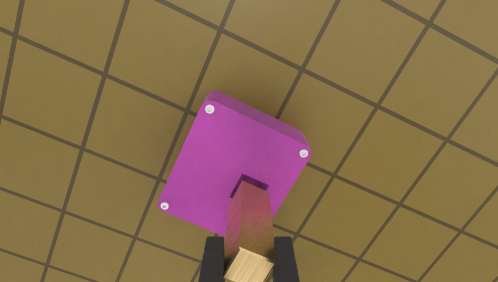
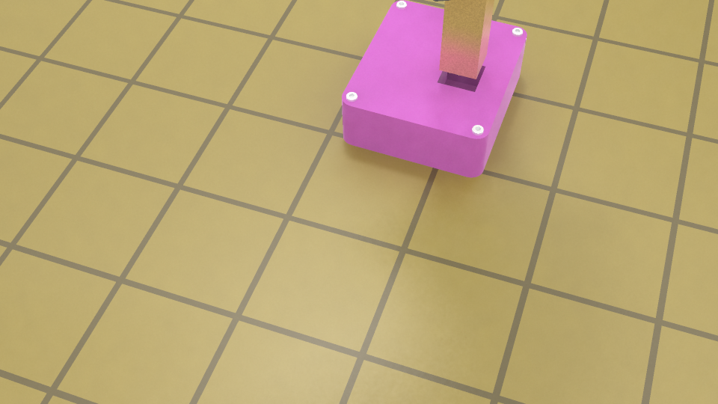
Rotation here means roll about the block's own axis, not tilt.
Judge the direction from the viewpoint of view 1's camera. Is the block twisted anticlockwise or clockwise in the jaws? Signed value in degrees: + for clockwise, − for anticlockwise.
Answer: +26.4

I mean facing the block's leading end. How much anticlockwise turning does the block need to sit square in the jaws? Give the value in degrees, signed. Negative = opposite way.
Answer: -26.4

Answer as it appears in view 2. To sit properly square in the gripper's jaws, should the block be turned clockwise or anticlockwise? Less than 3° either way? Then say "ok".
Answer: Anticlockwise
